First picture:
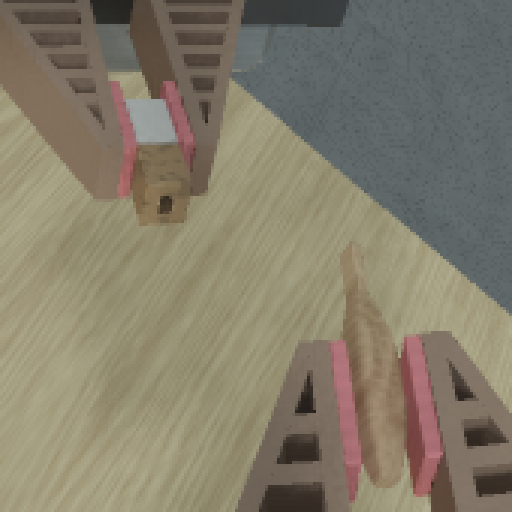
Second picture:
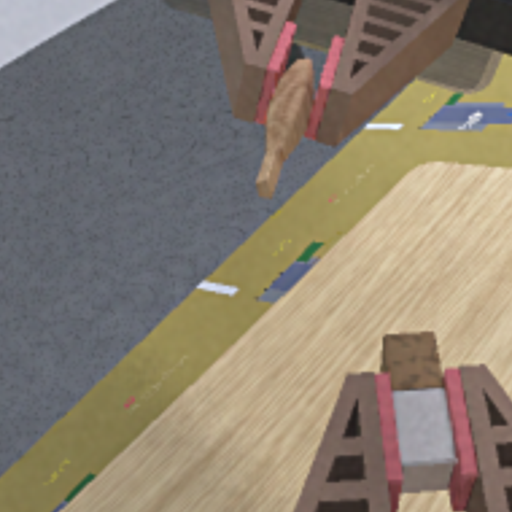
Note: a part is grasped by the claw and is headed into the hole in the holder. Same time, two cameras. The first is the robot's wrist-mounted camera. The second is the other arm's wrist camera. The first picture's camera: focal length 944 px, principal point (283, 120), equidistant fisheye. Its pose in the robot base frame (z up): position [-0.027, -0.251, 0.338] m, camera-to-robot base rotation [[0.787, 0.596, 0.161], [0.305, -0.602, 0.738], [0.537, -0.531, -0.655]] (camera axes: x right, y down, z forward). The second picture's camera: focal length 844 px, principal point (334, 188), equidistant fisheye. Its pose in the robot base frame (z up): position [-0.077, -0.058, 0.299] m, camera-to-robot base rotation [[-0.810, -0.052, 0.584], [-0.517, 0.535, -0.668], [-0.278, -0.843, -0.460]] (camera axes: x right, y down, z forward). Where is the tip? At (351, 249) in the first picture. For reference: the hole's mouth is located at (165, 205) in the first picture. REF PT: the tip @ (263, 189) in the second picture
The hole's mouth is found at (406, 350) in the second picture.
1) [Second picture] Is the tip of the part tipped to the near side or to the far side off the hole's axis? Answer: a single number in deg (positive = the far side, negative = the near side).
-5

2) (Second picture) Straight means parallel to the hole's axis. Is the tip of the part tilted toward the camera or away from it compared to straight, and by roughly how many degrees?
Toward the camera, 5°

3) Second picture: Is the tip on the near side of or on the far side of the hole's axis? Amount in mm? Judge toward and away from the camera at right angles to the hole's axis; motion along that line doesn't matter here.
Near side, 15 mm

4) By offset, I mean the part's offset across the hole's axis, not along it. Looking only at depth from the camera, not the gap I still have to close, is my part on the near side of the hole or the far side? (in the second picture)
It's on the near side.

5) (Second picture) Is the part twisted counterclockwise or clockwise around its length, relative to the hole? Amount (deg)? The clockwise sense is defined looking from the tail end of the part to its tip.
Can't tell exactly from this view: probably between 30 degrees clockwise and 10 degrees counterclockwise. I'd look again from closer, or from another side.

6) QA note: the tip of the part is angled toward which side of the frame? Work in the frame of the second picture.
Left

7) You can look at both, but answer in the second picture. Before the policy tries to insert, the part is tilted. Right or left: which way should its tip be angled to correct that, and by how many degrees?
Right, 12 degrees
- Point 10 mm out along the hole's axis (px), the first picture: (178, 246)
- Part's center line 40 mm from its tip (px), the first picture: (386, 476)
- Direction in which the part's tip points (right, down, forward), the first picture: [-0.08, -0.69, 0.72]
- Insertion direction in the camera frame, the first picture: [-0.30, -0.65, 0.70]
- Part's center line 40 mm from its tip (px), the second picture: (304, 67)
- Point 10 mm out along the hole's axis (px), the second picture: (399, 303)
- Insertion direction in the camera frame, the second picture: [0.07, 0.70, -0.71]
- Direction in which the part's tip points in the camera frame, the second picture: [-0.15, 0.64, -0.75]
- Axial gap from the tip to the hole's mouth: 26 mm
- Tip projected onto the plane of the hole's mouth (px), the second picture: (265, 307)
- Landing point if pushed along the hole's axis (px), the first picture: (301, 143)
